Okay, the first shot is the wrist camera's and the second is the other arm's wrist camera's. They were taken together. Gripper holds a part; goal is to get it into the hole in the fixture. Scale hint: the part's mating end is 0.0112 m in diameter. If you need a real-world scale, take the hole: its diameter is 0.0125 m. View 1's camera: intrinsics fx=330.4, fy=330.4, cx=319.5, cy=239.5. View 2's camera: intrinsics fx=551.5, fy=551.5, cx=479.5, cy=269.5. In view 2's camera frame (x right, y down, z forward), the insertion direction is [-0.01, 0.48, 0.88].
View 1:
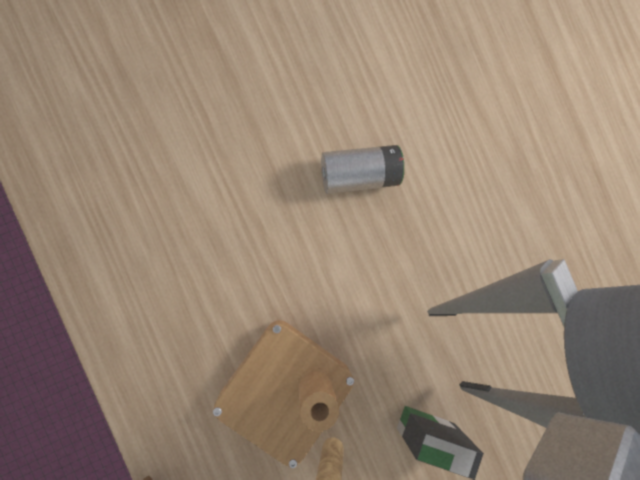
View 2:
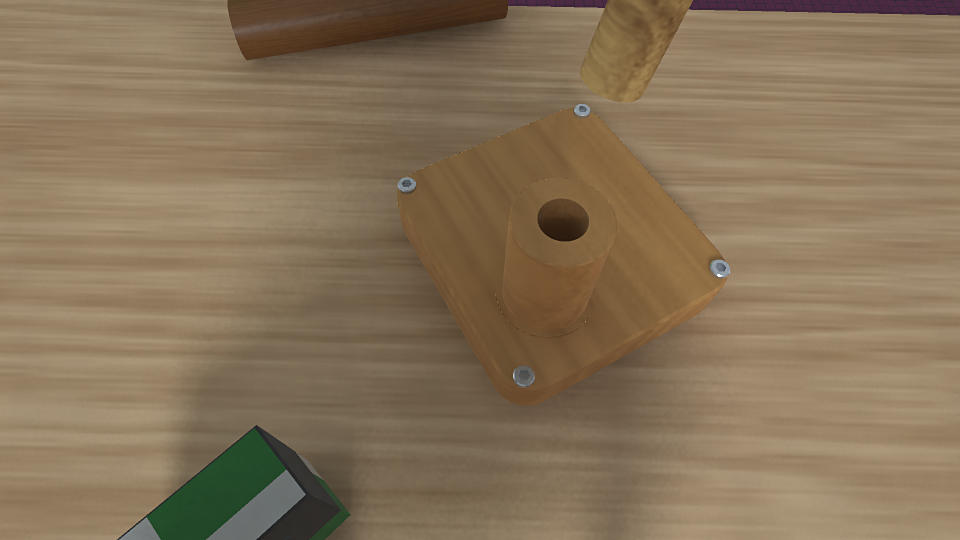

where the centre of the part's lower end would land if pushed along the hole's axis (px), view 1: (323, 407)
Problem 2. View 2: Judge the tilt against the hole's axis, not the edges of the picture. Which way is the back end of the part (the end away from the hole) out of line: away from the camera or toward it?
Away from the camera
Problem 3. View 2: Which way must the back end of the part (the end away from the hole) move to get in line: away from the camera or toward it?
Toward it
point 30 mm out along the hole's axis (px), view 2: (585, 131)
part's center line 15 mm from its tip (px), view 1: (331, 463)
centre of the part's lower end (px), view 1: (333, 448)
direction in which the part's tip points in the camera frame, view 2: [-0.21, 0.58, 0.79]
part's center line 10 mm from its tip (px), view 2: (638, 23)
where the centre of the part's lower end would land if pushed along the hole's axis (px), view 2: (569, 231)
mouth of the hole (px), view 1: (319, 411)
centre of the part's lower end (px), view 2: (612, 80)
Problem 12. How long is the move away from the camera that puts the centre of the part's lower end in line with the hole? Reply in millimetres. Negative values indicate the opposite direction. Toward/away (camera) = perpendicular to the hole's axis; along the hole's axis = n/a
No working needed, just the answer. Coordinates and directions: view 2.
3.0
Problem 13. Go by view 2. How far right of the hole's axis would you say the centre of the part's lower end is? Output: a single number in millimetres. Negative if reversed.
2.3
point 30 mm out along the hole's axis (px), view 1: (324, 437)
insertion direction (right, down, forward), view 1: [-0.09, 0.03, 1.00]
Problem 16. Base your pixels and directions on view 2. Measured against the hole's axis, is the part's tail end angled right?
yes
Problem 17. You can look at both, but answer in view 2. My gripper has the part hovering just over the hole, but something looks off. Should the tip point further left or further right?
Further right.
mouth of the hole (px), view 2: (563, 219)
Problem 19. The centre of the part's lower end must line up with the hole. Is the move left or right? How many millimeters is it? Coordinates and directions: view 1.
3.1 mm left
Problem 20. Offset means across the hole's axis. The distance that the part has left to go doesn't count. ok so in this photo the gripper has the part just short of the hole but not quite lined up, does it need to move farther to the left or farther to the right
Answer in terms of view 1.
farther to the left
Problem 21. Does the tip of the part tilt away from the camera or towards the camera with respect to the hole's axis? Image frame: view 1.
away
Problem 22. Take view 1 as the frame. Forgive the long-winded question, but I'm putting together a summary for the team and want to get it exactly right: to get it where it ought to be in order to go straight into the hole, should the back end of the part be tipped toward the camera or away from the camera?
Away
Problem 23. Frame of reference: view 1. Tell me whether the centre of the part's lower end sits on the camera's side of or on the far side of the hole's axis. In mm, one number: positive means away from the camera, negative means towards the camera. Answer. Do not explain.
-2.1
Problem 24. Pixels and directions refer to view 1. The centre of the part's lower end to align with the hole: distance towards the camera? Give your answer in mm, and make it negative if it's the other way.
-2.1
